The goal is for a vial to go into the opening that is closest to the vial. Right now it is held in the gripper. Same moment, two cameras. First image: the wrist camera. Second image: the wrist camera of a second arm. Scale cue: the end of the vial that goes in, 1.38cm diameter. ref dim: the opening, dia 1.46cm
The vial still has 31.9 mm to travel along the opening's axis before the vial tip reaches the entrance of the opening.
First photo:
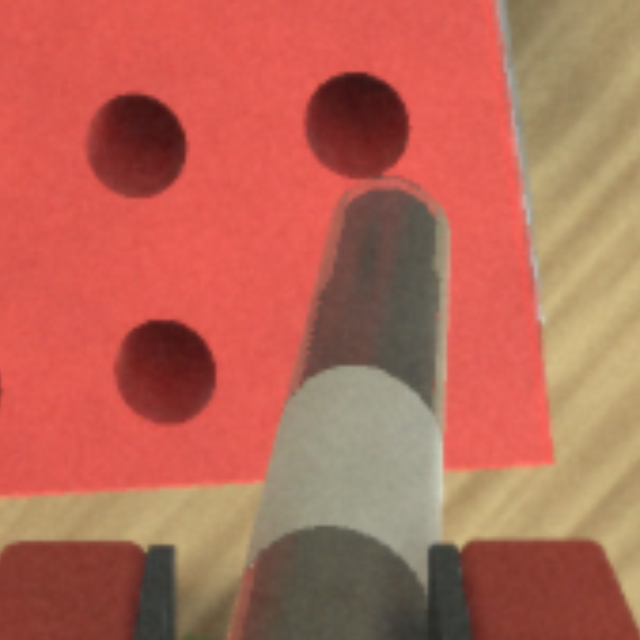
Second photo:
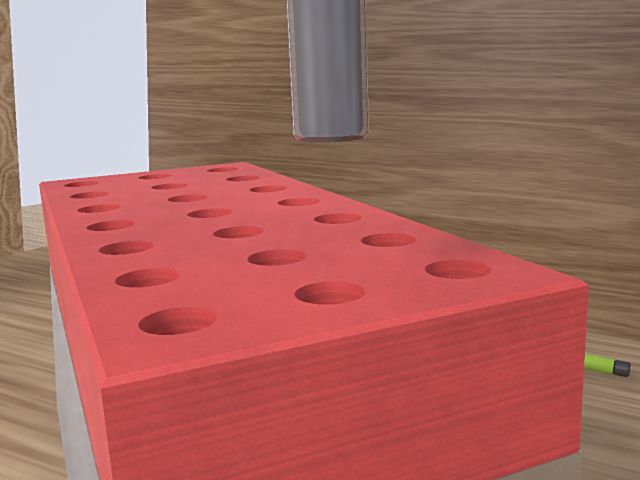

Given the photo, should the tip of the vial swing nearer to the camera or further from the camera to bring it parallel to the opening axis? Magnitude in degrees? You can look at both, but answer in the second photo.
0°

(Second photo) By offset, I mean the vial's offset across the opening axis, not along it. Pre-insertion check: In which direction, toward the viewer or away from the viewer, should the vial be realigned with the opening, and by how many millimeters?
Away from the viewer, 6 mm
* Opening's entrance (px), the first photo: [356, 125]
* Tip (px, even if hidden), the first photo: [389, 233]
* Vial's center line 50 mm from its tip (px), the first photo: [348, 523]
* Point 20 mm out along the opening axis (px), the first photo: [342, 185]
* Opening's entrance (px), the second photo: [329, 292]
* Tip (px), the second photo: [331, 138]
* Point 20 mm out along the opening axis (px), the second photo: [325, 196]
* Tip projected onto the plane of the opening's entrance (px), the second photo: [337, 302]
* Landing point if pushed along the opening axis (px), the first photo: [403, 130]
